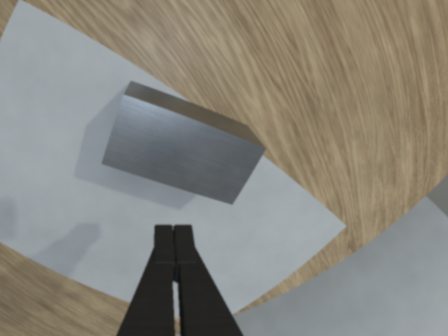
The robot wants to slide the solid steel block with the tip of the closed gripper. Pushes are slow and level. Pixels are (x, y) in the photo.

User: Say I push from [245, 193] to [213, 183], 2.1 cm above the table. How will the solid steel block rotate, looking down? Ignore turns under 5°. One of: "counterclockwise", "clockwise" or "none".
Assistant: clockwise
